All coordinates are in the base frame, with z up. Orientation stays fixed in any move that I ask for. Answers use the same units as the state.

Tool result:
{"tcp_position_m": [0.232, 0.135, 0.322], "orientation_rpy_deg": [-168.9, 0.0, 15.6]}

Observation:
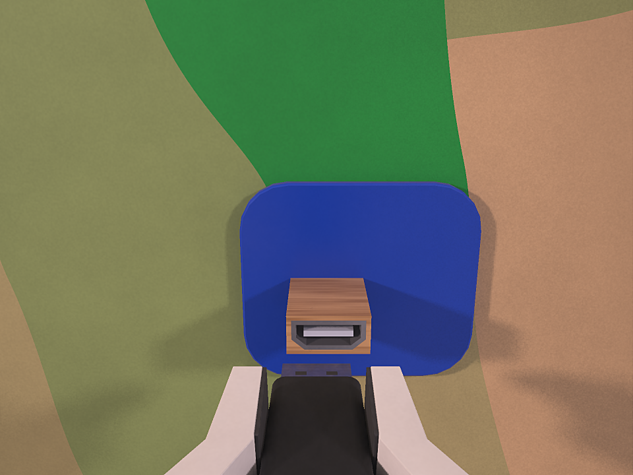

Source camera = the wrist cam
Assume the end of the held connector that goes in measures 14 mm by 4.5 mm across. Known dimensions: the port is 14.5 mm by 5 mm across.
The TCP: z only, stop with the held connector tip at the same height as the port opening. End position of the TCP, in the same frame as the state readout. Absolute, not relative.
[0.232, 0.135, 0.312]
